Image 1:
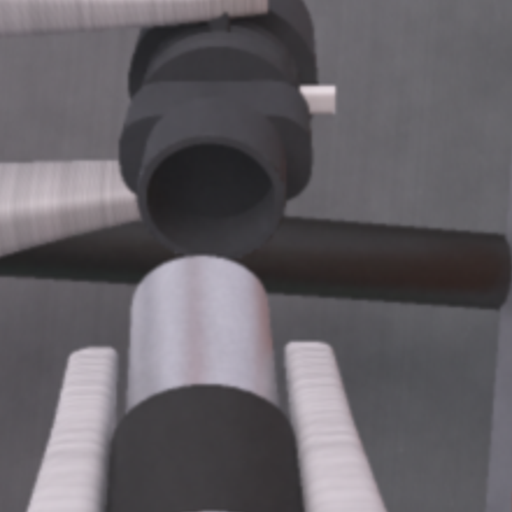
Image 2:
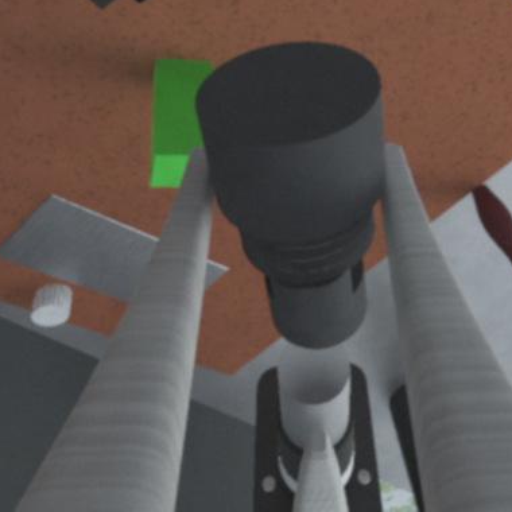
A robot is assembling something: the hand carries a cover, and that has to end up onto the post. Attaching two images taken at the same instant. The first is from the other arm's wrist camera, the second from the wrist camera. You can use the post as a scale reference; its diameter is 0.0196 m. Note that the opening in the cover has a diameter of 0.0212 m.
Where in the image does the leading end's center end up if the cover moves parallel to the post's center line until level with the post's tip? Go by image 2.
(319, 358)
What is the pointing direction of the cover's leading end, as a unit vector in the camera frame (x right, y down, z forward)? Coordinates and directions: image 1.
[-0.05, 0.47, -0.88]
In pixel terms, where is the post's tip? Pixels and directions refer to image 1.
(200, 309)
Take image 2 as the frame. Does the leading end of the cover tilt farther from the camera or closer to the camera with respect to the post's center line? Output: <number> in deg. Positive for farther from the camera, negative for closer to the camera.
-4
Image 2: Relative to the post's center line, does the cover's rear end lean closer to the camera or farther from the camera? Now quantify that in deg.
farther, 4°
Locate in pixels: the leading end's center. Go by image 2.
(318, 304)
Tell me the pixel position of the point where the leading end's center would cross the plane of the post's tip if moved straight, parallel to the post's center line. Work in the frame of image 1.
(215, 299)
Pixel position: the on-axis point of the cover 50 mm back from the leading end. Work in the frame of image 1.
(224, 72)
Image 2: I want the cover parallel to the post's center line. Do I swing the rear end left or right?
right
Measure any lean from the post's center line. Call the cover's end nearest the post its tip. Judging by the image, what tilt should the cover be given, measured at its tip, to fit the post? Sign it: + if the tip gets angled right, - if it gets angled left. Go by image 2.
-5°
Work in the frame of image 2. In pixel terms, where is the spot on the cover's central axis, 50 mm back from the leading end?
(296, 148)
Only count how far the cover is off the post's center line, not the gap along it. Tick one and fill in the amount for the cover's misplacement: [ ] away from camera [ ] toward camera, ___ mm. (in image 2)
Away from camera, 2 mm
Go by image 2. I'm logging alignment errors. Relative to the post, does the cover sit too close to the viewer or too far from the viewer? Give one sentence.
It sits too far from the viewer.
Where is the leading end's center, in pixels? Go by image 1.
(210, 200)
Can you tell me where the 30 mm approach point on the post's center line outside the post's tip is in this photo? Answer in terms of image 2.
(312, 298)
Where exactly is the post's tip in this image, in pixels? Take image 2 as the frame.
(313, 366)
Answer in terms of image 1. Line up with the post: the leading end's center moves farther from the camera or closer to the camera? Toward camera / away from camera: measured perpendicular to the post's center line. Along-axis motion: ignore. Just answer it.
farther
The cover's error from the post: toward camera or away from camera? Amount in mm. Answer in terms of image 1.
Toward camera, 2 mm.
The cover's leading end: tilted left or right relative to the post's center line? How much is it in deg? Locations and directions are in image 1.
left, 5°
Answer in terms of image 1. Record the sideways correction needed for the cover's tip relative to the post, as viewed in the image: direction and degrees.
Right, 5°
